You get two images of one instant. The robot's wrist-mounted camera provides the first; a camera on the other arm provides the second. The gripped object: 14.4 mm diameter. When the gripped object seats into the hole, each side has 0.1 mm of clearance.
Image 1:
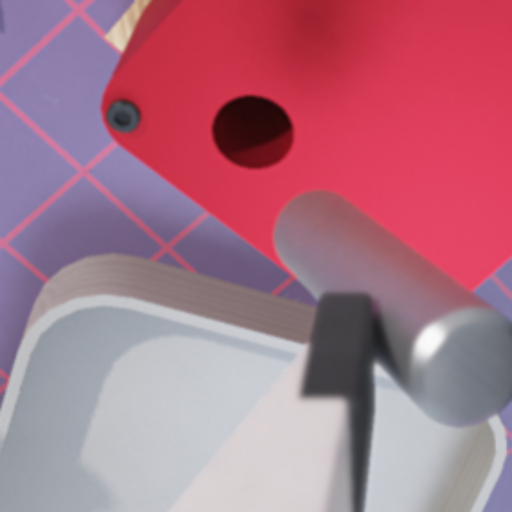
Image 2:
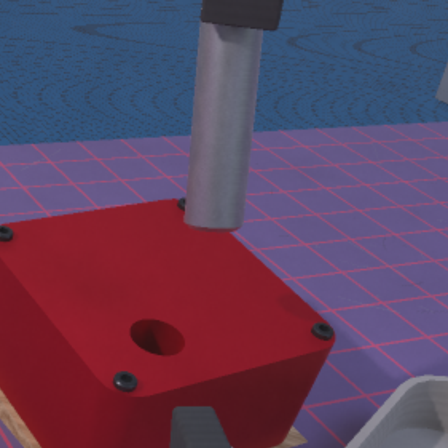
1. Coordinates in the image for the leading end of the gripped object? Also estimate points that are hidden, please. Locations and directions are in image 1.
(315, 231)
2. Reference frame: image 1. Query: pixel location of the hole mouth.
(253, 132)
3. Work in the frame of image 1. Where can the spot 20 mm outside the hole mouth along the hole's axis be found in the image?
(242, 185)
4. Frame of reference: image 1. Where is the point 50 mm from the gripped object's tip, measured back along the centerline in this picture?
(426, 330)
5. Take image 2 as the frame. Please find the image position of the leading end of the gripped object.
(213, 228)
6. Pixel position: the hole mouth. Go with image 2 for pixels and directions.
(157, 337)
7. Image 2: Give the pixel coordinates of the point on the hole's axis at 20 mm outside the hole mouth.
(179, 274)
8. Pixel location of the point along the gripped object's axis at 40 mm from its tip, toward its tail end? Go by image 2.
(228, 56)
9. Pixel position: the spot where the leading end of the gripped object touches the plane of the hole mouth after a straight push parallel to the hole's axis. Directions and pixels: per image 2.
(181, 316)
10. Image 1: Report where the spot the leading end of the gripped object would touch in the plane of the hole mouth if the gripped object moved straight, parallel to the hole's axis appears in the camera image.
(321, 153)
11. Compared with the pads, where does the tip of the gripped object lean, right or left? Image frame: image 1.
Left
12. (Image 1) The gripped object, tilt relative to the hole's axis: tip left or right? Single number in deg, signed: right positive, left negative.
-15.9
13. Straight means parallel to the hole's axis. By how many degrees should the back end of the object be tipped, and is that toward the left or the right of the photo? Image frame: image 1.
15.9°, toward the left.
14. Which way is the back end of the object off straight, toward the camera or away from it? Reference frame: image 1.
Toward the camera, by 18.1°.
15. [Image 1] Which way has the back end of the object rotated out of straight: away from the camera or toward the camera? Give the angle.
Toward the camera, 18.1°
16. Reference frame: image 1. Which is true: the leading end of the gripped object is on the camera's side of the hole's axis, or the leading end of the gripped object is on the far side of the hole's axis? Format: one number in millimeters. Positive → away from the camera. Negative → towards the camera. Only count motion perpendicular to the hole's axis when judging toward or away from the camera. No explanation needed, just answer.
2.0
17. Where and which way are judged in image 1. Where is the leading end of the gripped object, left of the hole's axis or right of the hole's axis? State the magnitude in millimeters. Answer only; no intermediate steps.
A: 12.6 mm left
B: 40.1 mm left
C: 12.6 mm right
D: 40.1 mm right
C
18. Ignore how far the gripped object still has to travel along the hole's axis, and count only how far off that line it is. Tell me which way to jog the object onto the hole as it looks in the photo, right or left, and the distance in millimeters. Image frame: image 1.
Left, 12.6 millimeters
